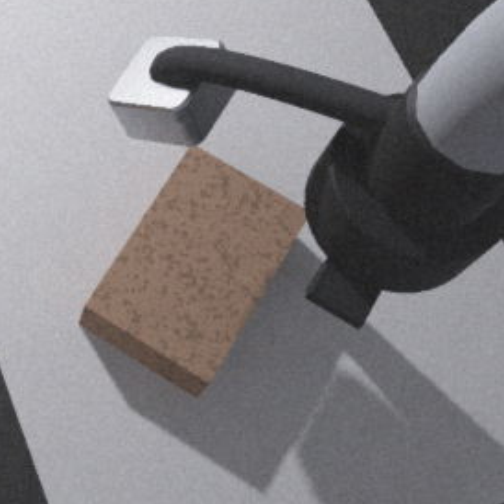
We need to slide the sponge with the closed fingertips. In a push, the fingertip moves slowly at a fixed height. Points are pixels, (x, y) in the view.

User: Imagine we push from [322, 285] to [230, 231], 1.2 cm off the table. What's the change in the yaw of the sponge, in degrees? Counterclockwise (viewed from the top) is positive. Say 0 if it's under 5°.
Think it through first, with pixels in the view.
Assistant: In the view, it goes mostly left.
The center of mass is at [194, 268].
The push's line passes above the center of mass.
Pushing left, above the center of mass, turns it counterclockwise.
Answer: 22
